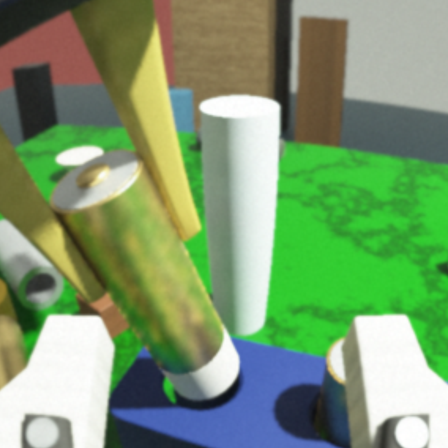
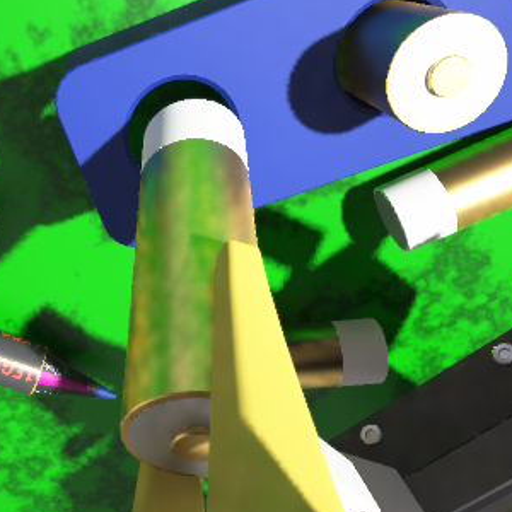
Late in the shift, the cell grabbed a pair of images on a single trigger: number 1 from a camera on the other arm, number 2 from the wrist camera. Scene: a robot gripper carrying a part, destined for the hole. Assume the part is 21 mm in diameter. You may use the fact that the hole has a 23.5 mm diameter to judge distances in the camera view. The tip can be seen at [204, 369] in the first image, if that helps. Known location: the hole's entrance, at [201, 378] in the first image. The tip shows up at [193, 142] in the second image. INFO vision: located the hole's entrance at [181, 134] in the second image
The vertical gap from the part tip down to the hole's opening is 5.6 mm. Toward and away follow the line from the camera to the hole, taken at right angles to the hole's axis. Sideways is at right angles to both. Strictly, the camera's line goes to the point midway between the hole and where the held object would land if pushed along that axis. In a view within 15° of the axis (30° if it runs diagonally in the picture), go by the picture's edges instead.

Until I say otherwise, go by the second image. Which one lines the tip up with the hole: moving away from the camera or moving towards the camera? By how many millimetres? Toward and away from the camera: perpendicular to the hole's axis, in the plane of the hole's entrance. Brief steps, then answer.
The second image: tip at [193, 142], hole at [181, 134]
The first image: tip at [204, 369], hole at [201, 378]
Let g be the gap along the axis, d the offset away from the second image's camera, and s the offset to the right in the second image
s ≈ 1.5 mm
In the second image it looks 2.5 mm out along the axis: 0.28 g + 0.96 d - 0.02 s = 2.5
In the first image it looks 2.7 mm out along the axis: 0.68 g - 0.69 d - 0.25 s = 2.7
Solving: g = 5.6 mm, d = 1.0 mm
Answer: Towards, 1.0 mm
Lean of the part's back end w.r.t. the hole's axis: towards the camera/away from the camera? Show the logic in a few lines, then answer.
Tip at [193, 142]
50 mm back along its center line: [196, 324]
If it were straight, that would be at [239, 240]
The difference has a component of 69.6 px away from the camera
At about 5.92 px/mm, that's 69.6 / 5.92 = 11.8 mm
Its back end leans asin(11.8 / 50) = 14° that way, so its tip points towards the camera
Answer: Away
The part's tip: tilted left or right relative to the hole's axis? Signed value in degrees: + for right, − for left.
13
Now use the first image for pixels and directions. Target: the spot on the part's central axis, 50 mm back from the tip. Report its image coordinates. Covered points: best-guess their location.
[133, 249]
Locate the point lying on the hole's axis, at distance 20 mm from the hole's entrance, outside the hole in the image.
[198, 330]
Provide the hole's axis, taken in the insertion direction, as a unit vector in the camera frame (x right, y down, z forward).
[0.01, 0.83, 0.55]
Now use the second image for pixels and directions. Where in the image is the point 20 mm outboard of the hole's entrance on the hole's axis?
[193, 162]
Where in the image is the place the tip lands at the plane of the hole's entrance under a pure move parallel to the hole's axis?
[190, 135]
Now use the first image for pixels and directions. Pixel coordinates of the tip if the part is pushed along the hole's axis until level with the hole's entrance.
[205, 382]
